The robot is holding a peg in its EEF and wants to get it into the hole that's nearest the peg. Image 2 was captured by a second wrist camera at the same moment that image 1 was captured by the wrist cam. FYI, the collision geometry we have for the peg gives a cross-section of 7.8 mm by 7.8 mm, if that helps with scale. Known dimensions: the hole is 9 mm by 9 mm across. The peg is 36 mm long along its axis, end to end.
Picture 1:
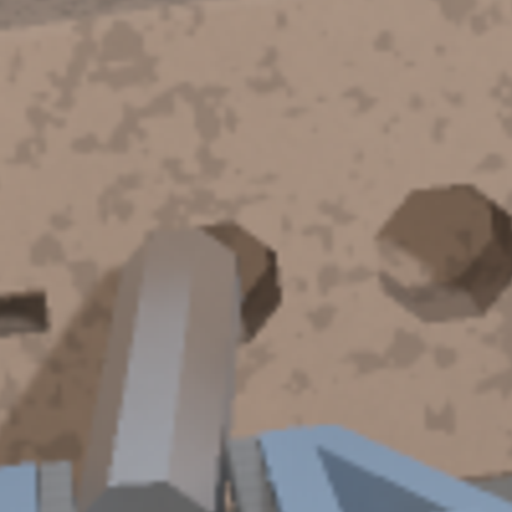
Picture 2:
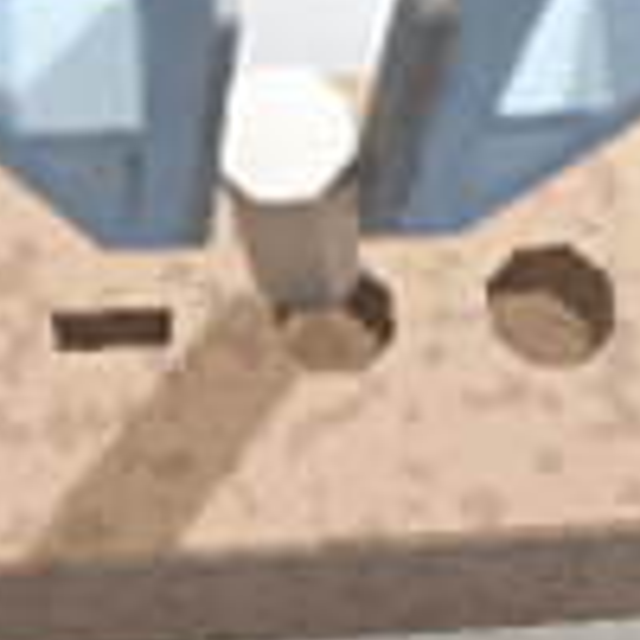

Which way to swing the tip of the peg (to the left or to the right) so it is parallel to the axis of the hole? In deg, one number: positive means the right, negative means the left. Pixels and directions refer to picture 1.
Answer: -6
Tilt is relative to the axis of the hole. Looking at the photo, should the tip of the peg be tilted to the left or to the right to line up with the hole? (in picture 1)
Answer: To the left.
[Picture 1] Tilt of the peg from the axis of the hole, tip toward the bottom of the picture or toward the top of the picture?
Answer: up
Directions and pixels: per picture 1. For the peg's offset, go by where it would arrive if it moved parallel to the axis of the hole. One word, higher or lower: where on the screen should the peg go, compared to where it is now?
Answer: lower
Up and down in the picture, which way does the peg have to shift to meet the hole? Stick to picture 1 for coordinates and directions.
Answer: Down
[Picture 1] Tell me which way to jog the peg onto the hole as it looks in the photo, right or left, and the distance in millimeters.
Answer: Right, 2.8 millimeters
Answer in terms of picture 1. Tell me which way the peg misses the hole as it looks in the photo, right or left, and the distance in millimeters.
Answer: Left, 2.8 millimeters
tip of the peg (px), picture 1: (182, 281)
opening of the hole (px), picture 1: (215, 286)
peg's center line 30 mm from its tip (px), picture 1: (153, 495)
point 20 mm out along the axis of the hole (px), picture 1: (238, 366)
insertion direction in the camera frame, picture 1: [0.03, -0.24, 0.97]
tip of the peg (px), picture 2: (306, 259)
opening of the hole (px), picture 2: (334, 317)
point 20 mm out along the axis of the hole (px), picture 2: (361, 215)
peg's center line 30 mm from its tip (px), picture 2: (286, 157)
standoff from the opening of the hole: 6.2 mm
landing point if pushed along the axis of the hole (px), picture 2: (299, 289)
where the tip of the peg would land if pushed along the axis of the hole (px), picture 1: (177, 259)
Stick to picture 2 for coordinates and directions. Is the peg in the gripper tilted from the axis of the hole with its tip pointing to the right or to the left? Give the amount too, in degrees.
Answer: right, 5°
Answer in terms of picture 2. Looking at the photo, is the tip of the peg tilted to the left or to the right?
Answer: To the right.
